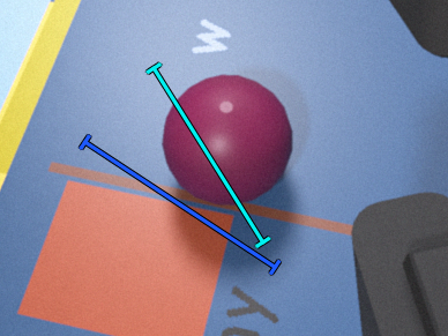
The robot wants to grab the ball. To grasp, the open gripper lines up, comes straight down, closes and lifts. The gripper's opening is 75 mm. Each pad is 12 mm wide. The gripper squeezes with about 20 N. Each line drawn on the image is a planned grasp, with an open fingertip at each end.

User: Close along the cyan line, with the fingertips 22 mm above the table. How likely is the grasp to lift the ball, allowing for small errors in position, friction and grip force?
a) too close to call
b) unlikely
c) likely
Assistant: c
